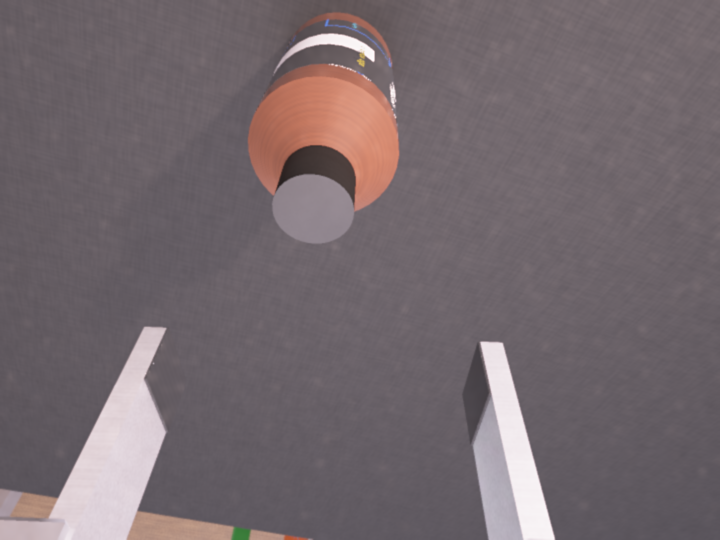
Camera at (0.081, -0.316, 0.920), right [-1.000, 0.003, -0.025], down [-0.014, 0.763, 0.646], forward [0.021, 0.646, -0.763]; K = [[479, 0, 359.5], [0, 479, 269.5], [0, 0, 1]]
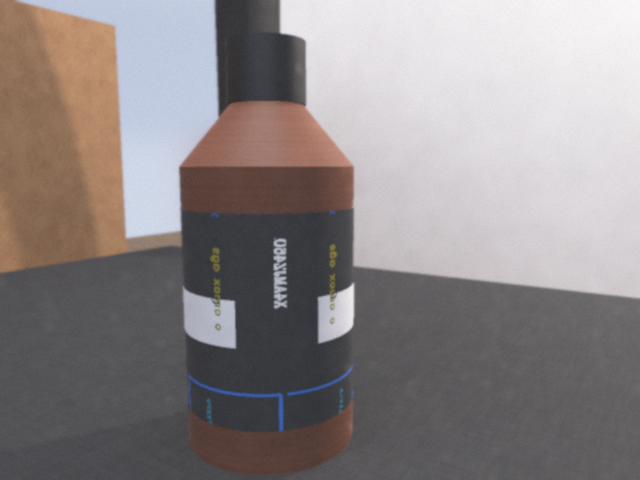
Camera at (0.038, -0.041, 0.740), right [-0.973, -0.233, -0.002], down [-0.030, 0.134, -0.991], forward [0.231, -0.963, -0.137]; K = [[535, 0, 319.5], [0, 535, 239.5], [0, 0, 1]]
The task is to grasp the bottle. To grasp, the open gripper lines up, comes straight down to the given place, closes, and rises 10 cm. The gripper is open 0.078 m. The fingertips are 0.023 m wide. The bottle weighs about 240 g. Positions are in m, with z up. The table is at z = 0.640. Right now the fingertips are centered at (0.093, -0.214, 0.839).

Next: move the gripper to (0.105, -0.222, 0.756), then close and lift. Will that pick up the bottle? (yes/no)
yes

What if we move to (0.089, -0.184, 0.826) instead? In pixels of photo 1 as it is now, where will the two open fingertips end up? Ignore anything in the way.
(224, 384) and (462, 395)

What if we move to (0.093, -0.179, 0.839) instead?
(206, 428) and (453, 439)

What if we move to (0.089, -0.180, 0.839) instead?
(217, 425) and (466, 436)

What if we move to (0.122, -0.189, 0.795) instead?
(154, 305) and (364, 315)
